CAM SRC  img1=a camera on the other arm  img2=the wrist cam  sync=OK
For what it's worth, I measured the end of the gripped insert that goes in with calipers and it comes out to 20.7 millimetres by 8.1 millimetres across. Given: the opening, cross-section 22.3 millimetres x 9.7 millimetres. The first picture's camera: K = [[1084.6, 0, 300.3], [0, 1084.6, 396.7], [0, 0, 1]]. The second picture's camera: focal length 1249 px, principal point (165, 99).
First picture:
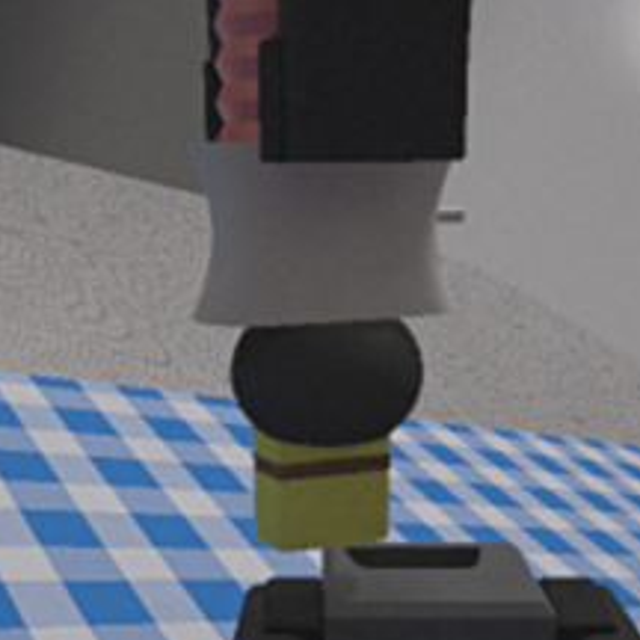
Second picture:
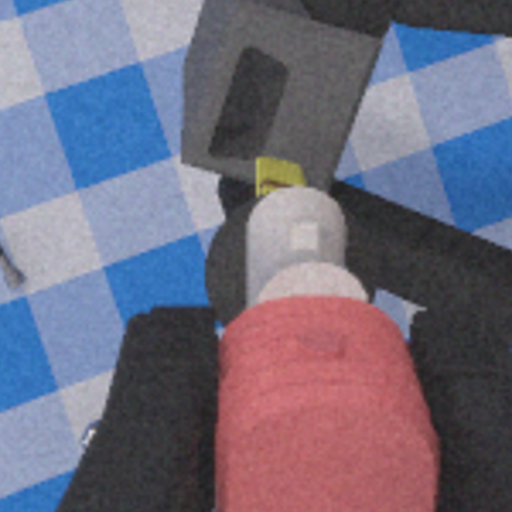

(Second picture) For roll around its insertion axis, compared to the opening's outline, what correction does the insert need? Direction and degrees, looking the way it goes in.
Clockwise 18°

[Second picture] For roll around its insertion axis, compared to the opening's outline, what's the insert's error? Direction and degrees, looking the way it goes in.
Counterclockwise 18°

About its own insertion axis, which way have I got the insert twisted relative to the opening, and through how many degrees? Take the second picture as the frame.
Counterclockwise, through 18 degrees.

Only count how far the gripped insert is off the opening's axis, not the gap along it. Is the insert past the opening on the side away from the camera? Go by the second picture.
Yes

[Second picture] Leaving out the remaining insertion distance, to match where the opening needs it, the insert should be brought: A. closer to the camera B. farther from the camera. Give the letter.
A

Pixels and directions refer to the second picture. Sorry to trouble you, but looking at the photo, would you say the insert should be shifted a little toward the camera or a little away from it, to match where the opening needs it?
toward

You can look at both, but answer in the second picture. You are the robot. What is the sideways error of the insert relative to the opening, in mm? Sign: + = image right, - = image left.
+2 mm

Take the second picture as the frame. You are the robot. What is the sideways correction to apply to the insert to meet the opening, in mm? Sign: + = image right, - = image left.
-2 mm
